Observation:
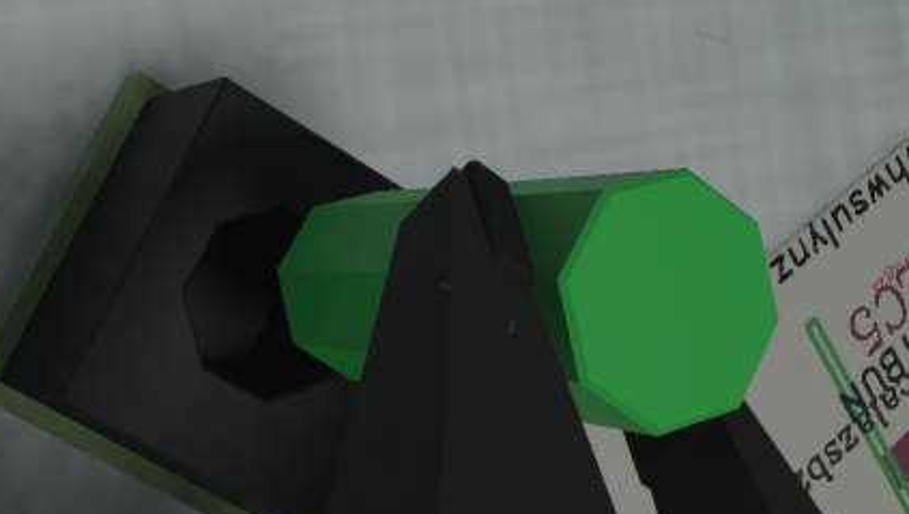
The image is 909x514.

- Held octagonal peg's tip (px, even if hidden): (361, 284)
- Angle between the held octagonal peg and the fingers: 37.0°
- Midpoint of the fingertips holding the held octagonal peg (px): (556, 279)
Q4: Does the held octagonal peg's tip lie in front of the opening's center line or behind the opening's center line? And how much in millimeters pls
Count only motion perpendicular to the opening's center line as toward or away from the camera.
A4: Behind, 6.2 mm
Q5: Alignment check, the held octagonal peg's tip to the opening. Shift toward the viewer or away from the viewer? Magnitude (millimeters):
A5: Toward, 6.2 mm
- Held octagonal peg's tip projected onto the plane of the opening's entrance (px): (318, 282)
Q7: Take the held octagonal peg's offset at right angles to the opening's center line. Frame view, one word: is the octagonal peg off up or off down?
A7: up
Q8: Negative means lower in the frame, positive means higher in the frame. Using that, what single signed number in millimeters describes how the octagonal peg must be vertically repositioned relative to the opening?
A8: -2.9 mm
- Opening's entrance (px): (276, 301)
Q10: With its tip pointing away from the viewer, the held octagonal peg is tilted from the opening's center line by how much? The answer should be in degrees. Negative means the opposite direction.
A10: 1.2
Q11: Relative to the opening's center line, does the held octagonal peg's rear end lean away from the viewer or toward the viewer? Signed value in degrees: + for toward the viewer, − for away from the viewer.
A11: 1.2
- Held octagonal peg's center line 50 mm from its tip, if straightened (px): (584, 294)
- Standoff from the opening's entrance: 13.1 mm
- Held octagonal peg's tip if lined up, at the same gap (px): (317, 304)
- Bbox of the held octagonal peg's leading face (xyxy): [282, 199, 436, 370]
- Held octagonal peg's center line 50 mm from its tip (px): (575, 295)
